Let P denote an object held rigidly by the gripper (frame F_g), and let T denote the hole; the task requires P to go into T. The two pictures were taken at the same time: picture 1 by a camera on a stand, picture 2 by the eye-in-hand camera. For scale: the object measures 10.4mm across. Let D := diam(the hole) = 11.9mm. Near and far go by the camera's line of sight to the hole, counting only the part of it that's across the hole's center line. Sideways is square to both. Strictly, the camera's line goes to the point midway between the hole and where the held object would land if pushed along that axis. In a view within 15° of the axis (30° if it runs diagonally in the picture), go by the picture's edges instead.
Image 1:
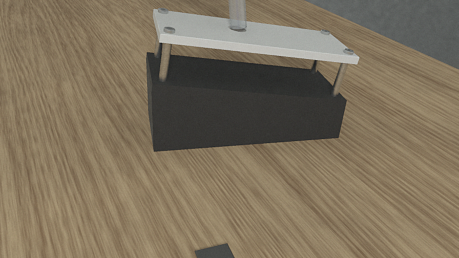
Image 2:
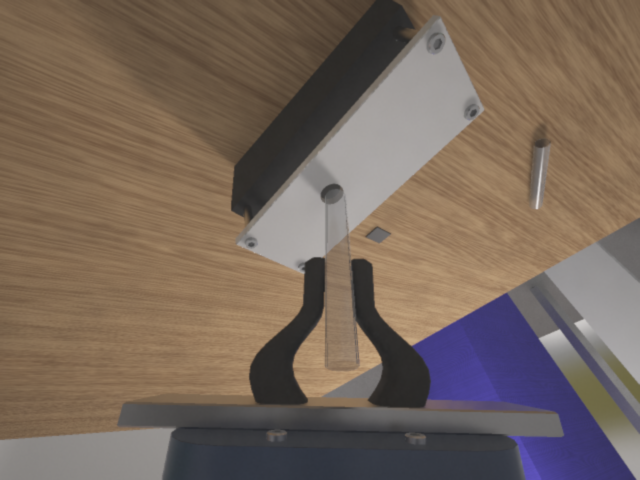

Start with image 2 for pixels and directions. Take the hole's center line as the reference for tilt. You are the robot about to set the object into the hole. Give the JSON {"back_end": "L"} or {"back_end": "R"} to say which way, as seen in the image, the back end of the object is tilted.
{"back_end": "L"}
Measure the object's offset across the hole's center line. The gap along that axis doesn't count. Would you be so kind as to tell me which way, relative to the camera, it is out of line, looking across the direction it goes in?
Away from the camera
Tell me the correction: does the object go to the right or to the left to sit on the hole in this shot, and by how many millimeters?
To the left, 0.8 millimeters
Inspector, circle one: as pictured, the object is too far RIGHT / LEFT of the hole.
Right
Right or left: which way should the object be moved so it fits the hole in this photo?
left
